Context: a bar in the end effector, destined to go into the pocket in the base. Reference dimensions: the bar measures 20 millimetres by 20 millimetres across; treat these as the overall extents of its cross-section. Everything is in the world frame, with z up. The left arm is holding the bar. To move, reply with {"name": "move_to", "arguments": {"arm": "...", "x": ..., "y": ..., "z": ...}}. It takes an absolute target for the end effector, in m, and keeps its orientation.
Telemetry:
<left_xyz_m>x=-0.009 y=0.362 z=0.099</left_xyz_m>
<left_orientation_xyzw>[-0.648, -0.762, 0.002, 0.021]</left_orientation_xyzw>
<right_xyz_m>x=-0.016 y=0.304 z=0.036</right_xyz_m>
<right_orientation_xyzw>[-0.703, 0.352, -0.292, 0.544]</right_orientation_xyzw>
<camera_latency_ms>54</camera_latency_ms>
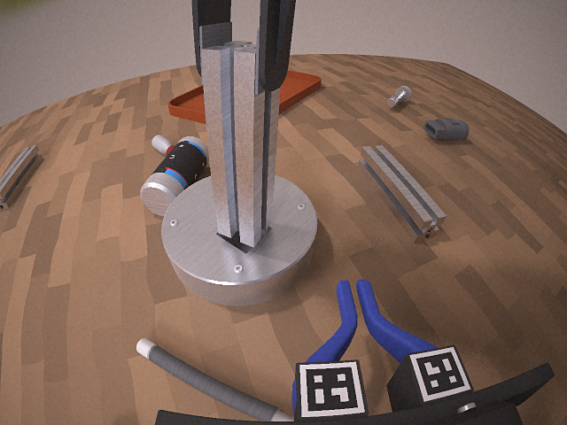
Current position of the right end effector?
x=-0.016 y=0.304 z=0.036
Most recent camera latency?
54 ms
